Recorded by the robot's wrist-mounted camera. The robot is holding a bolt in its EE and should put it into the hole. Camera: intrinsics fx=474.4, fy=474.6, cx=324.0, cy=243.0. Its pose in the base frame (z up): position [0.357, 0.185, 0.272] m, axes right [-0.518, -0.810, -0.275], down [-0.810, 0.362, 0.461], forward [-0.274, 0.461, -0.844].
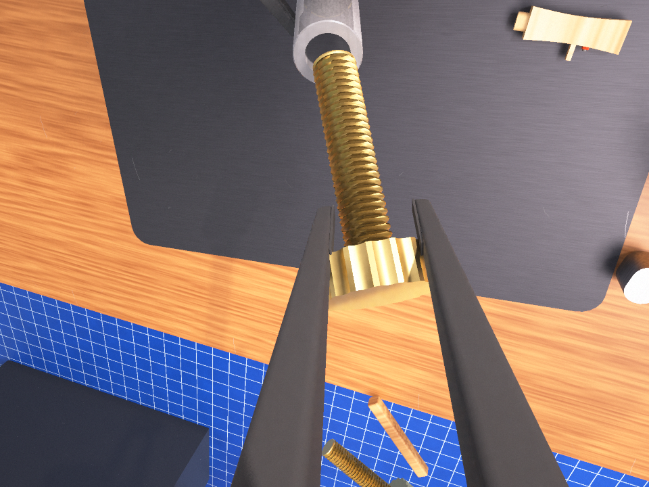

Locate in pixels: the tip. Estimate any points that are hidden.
[333, 63]

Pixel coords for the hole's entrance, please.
[327, 55]

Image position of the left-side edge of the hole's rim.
[304, 55]

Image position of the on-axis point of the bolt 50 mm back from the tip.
[359, 192]

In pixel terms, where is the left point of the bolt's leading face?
[313, 66]

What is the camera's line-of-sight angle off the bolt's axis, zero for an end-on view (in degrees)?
53.3 degrees

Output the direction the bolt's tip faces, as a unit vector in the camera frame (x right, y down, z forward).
[-0.16, -0.95, 0.28]

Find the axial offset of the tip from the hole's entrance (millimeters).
3.3 mm

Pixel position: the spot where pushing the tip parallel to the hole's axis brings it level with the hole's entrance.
[333, 58]

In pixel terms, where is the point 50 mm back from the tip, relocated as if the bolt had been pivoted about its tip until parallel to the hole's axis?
[335, 159]

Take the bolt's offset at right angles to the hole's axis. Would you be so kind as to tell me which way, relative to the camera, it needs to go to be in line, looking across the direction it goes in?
Toward the camera

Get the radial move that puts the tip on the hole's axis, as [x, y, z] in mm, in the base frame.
[2.1, 0.9, 1.1]

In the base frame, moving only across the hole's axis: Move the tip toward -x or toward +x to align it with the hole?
+x

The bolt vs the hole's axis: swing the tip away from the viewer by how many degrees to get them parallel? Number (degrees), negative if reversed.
21.8

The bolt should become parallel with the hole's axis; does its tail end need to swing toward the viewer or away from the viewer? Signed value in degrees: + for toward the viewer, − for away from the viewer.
21.8

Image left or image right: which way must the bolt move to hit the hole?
Image left

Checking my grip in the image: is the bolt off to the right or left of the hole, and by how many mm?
Right, 2.1 mm

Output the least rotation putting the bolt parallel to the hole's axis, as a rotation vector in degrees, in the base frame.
[4, 23, 2]

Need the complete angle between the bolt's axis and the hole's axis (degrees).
23.4 degrees
